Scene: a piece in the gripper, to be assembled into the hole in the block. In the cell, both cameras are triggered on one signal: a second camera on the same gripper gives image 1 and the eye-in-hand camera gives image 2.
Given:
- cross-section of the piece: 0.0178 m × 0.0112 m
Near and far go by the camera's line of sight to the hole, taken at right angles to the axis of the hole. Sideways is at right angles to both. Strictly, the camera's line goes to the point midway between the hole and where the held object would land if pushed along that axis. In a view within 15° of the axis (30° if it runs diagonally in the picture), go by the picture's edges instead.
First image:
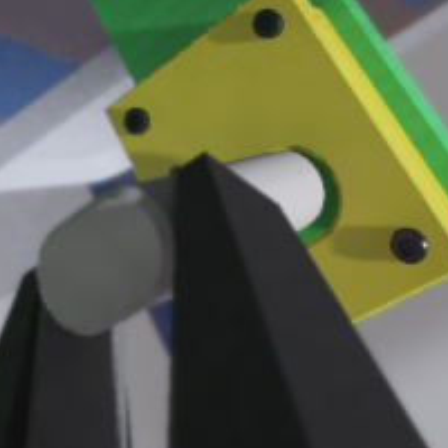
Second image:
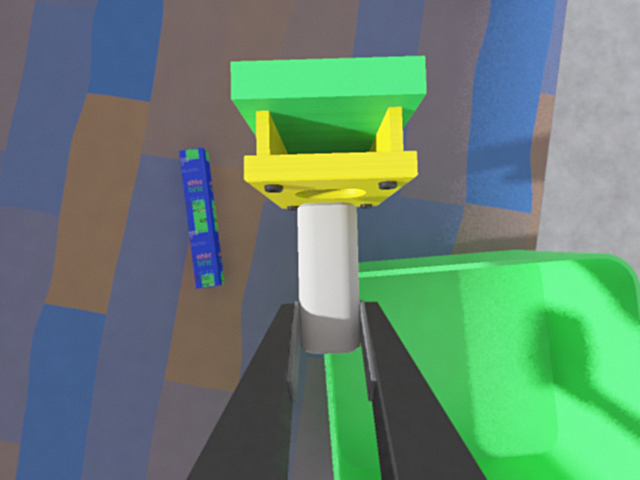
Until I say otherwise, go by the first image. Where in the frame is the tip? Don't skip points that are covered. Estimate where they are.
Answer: [269, 200]
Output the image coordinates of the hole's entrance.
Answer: [276, 206]
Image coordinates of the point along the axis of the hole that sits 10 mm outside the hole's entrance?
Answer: [247, 216]
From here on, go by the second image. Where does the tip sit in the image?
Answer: [327, 205]
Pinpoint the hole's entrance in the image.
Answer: [330, 194]
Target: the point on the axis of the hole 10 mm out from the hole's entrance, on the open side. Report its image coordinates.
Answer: [331, 227]
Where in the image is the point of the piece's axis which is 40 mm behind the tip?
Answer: [330, 339]
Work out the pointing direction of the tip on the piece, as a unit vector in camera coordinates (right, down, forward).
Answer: [-0.02, -1.00, 0.04]
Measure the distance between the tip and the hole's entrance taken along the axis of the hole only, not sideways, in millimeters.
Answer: 3 mm
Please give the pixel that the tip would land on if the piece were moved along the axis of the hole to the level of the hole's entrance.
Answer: [326, 194]
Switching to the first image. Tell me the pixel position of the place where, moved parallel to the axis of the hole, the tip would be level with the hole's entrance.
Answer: [278, 197]
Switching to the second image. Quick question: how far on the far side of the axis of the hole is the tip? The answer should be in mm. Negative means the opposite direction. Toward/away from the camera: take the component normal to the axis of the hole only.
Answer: 1
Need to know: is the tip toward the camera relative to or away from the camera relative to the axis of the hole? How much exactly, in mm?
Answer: Away, 1 mm
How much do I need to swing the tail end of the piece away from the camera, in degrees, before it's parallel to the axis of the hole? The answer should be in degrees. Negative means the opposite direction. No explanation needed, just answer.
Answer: 1
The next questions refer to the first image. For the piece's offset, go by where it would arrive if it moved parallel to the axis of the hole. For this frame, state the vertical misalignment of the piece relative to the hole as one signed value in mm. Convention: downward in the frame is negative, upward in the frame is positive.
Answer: +1 mm
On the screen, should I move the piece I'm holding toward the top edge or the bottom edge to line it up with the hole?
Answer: bottom
